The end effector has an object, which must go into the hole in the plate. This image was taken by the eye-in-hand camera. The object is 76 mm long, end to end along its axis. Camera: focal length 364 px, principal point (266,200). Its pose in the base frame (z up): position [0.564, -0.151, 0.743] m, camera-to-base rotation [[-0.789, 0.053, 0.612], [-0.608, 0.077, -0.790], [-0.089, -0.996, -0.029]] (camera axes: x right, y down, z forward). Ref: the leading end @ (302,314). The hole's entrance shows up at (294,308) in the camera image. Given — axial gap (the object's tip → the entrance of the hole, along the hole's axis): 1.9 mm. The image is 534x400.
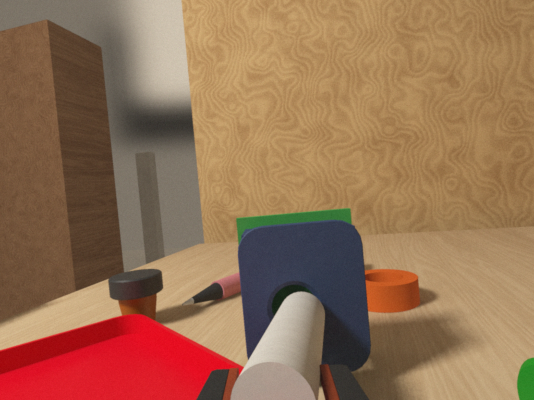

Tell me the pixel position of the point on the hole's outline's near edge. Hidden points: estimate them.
(289,286)
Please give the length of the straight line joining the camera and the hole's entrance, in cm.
16.2 cm
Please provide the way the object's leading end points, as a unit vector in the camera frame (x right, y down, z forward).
[0.18, 0.05, 0.98]
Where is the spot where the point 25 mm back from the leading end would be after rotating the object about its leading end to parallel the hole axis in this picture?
(308,338)
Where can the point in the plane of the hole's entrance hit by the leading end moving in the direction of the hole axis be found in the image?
(301,312)
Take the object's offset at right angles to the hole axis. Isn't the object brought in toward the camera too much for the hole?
No
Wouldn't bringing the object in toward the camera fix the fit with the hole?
Yes
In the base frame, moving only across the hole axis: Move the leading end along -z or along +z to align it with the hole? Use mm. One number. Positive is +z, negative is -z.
2.3
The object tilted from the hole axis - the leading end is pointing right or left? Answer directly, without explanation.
Right
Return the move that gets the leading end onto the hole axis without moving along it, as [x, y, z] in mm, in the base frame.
[2.3, 1.8, 2.3]
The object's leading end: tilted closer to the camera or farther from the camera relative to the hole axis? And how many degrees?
6° farther
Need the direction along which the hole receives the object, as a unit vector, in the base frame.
[0.60, -0.80, 0.00]
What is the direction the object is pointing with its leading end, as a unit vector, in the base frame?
[0.46, -0.88, -0.09]
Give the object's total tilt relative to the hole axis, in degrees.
11
